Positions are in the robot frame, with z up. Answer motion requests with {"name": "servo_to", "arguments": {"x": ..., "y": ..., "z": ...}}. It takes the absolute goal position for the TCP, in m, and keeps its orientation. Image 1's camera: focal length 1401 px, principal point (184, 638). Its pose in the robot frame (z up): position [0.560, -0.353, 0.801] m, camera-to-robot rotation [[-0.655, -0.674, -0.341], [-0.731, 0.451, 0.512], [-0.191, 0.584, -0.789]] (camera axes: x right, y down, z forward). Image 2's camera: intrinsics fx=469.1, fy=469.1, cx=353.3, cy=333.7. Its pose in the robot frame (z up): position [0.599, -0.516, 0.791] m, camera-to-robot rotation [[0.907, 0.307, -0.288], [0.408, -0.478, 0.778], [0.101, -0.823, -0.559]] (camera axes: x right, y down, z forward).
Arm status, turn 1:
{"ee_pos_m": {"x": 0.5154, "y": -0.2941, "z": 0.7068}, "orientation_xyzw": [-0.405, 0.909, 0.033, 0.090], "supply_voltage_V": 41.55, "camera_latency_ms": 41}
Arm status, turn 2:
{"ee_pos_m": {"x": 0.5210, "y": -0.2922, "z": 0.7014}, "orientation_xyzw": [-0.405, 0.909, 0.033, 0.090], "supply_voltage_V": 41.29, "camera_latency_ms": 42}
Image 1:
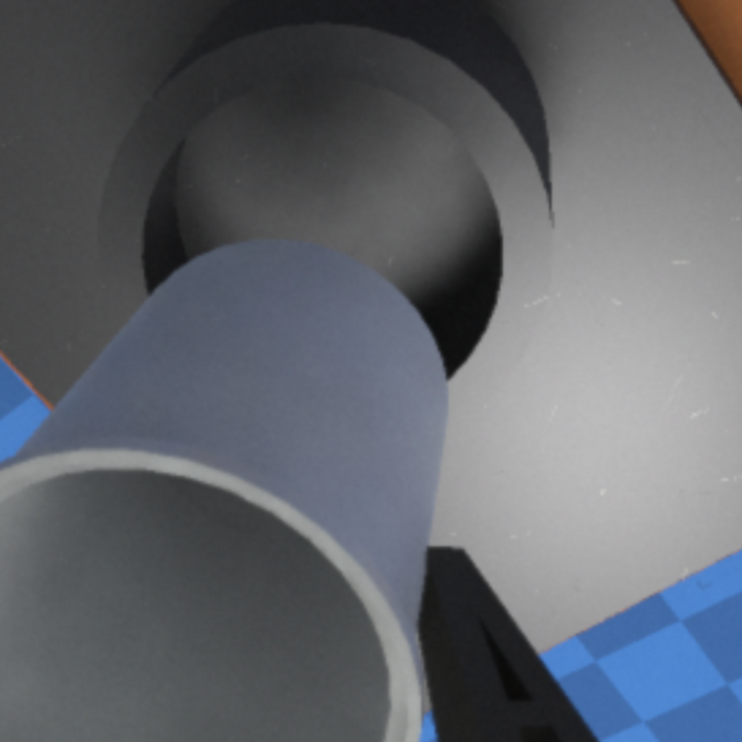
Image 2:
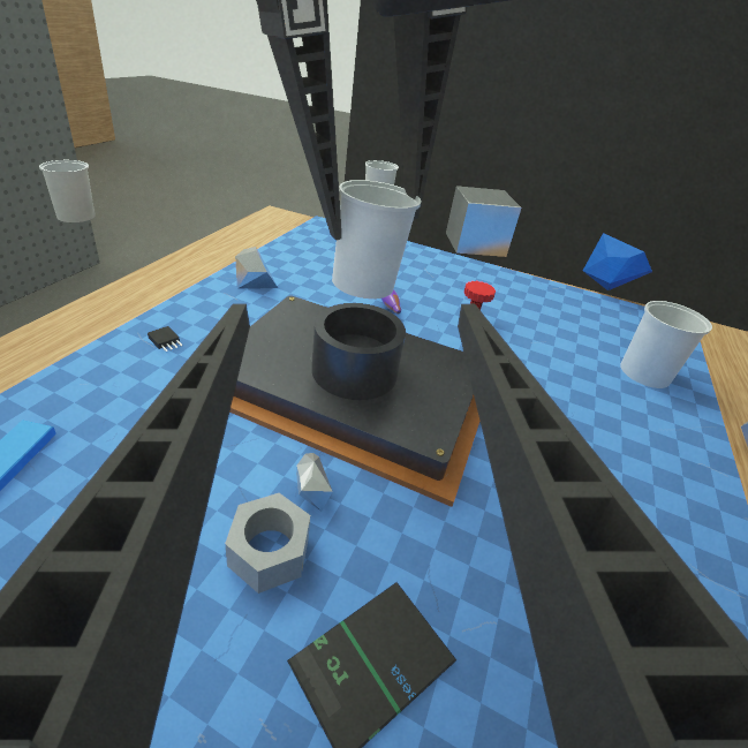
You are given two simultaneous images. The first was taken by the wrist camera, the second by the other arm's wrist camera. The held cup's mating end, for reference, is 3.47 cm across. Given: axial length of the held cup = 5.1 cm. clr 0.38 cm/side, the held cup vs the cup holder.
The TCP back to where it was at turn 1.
{"name": "servo_to", "arguments": {"x": 0.5154, "y": -0.2941, "z": 0.7068}}

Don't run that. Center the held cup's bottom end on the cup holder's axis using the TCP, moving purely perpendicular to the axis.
{"name": "servo_to", "arguments": {"x": 0.5242, "y": -0.2959, "z": 0.7014}}

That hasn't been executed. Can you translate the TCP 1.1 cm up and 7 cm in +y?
{"name": "servo_to", "arguments": {"x": 0.5210, "y": -0.2222, "z": 0.7124}}

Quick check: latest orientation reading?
[-0.405, 0.909, 0.033, 0.090]
